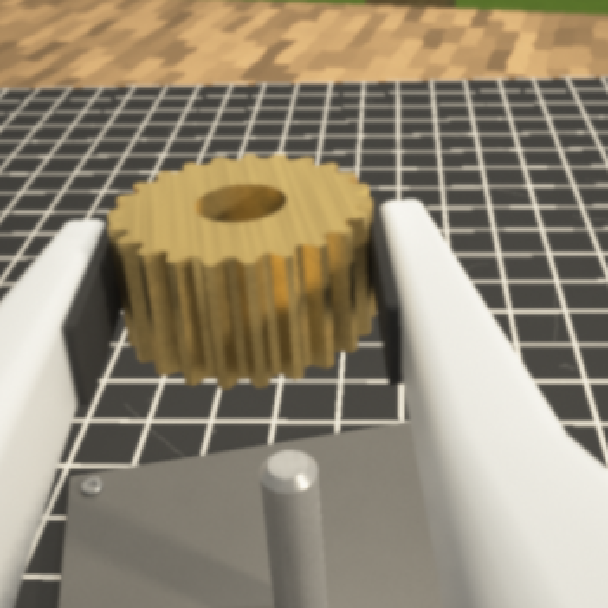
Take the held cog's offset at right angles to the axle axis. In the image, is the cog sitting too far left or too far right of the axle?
Left
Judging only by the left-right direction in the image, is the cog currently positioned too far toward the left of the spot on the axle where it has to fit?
Yes
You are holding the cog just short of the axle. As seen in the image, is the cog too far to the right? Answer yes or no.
No
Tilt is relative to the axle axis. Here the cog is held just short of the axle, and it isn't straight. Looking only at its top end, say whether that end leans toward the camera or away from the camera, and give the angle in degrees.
Away from the camera, 3°
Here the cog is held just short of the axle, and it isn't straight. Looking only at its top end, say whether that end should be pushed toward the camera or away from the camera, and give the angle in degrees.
Toward the camera, 3°
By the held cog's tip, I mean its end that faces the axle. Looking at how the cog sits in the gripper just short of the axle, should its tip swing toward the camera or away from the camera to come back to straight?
Its tip should swing 3° away from the camera.
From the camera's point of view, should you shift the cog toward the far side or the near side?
The far side
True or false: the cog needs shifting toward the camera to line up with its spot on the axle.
False
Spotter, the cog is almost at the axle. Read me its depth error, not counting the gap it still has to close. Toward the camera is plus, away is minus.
+7.2 mm
